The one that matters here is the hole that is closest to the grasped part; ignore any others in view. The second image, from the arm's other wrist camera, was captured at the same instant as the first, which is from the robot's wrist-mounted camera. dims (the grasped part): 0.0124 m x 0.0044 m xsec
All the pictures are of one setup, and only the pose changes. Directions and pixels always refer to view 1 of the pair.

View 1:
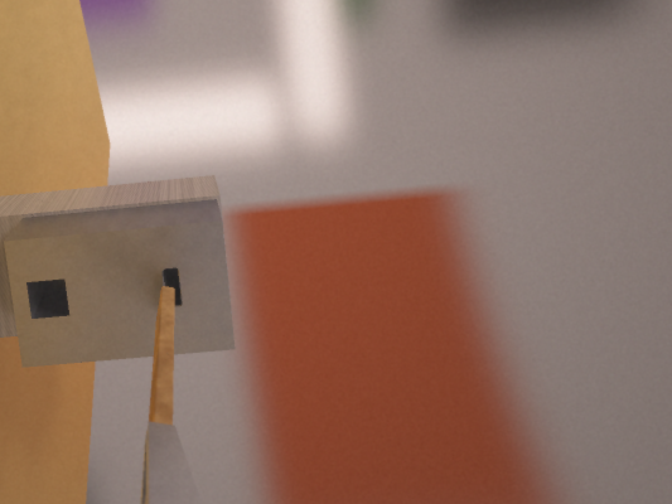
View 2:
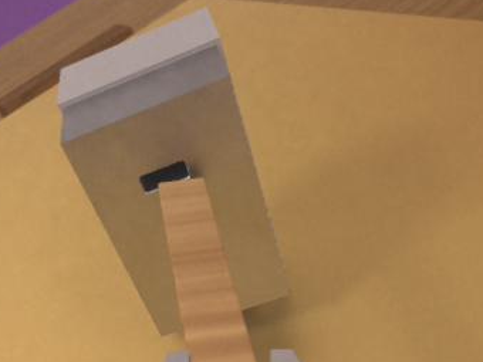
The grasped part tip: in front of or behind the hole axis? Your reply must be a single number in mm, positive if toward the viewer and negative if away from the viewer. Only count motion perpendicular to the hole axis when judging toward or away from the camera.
-3.9
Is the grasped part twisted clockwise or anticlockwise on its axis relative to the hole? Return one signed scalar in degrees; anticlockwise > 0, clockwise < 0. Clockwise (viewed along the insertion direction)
-15
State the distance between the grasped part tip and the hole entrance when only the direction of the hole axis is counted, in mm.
3.1

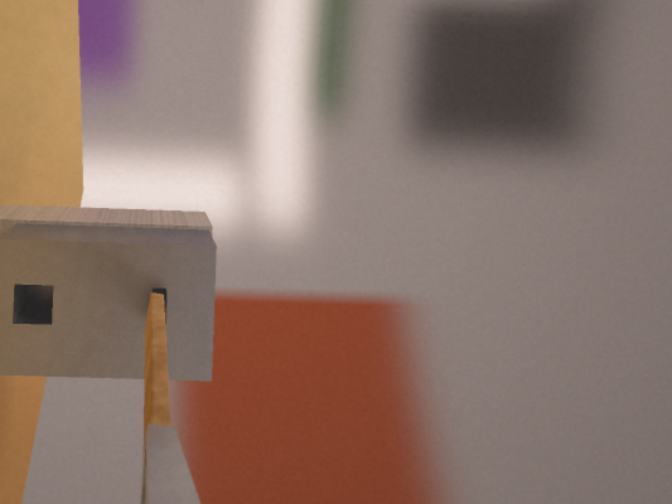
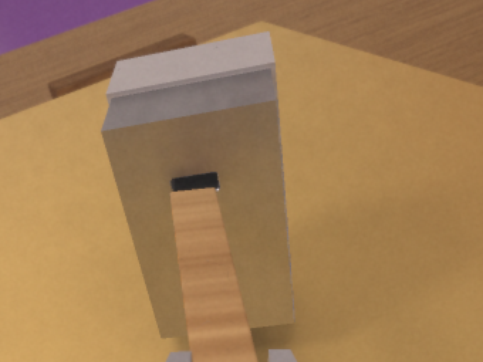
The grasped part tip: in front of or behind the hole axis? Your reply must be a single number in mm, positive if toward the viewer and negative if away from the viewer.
0.9
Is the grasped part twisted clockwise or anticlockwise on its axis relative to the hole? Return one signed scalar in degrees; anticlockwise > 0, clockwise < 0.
-7
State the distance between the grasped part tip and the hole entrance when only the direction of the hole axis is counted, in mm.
3.6
